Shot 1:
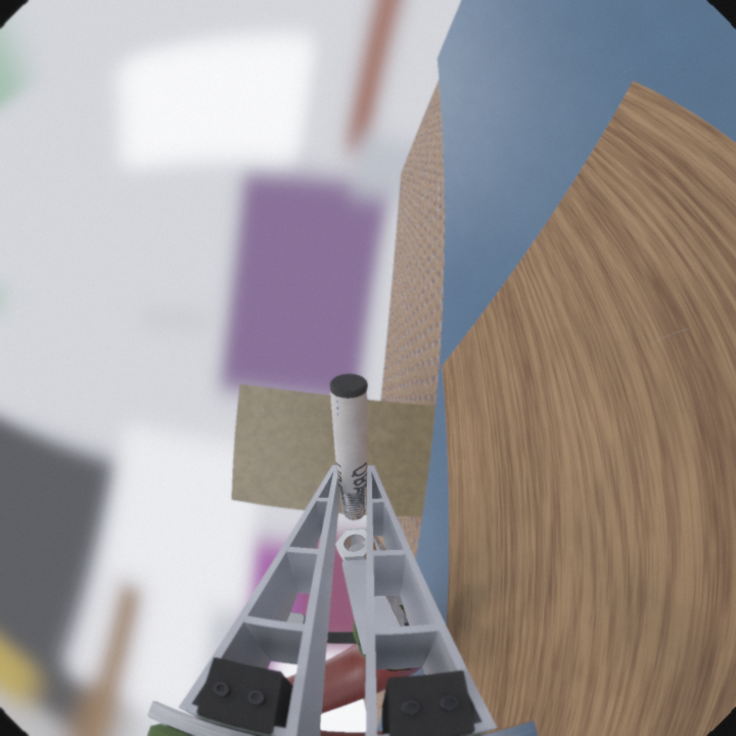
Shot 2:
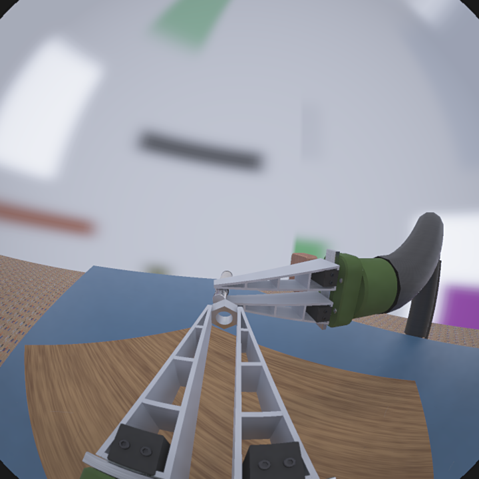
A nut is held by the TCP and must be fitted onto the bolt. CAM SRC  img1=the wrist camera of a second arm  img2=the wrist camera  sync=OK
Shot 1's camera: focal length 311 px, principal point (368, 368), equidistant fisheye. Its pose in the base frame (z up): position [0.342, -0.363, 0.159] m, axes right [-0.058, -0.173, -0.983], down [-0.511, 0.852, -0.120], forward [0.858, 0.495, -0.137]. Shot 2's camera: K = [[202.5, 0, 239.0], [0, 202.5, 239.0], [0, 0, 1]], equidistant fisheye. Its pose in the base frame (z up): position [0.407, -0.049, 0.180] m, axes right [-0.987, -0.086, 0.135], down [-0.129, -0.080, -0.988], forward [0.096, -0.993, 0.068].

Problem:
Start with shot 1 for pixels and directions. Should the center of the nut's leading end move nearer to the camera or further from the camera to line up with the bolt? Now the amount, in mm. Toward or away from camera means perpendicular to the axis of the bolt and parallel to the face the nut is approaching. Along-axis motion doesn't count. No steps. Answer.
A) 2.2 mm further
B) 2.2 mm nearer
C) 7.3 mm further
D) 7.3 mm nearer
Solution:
C
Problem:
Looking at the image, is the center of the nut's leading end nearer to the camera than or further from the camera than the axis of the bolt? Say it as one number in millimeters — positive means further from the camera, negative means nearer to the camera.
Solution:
-7.3
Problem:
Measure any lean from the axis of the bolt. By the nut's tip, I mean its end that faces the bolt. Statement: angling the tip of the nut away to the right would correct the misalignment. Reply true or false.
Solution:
true
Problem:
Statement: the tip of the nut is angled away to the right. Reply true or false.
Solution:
false
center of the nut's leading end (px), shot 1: (354, 542)
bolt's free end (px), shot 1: (354, 512)
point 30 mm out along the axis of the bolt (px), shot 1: (355, 541)
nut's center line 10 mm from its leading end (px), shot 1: (357, 551)
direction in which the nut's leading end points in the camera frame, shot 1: [-0.16, -0.91, -0.39]
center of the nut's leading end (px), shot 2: (224, 310)
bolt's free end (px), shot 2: (218, 300)
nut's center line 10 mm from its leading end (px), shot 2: (224, 318)
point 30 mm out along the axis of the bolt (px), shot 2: (213, 315)
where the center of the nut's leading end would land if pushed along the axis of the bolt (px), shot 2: (227, 300)
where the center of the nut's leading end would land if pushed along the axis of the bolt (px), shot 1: (353, 523)
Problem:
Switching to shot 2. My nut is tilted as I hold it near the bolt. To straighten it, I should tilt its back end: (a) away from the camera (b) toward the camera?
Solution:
b
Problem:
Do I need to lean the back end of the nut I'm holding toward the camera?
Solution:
Yes.
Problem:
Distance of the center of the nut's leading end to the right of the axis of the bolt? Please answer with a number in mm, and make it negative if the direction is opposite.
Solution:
7.1
